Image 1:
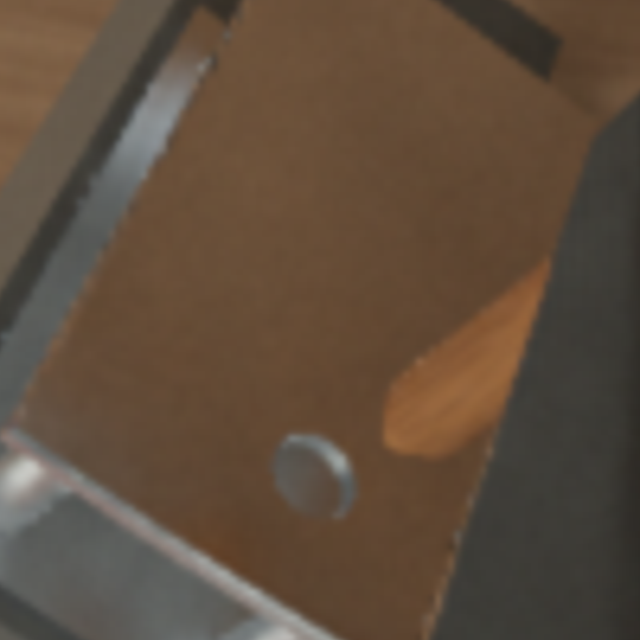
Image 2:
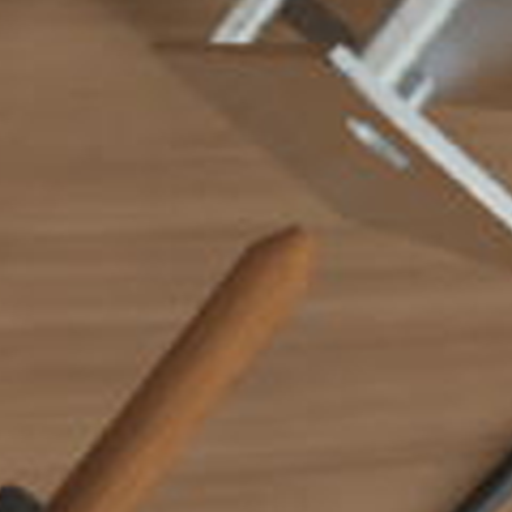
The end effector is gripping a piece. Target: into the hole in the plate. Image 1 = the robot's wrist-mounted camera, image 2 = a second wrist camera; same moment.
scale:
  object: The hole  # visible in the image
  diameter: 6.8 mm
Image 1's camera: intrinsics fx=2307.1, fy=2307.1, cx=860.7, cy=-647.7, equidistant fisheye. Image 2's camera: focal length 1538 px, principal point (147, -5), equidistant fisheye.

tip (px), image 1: (397, 437)
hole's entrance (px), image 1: (314, 477)
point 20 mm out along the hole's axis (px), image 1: (469, 369)
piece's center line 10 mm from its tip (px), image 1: (477, 377)
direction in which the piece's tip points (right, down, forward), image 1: [-0.64, 0.68, 0.37]
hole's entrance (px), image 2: (378, 144)
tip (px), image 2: (304, 231)
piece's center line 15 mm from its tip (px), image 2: (200, 366)
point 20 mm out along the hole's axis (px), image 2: (241, 319)
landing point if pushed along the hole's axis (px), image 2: (375, 139)
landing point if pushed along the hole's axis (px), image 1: (319, 490)

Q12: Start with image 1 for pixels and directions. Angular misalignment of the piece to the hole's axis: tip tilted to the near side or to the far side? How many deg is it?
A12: 0°
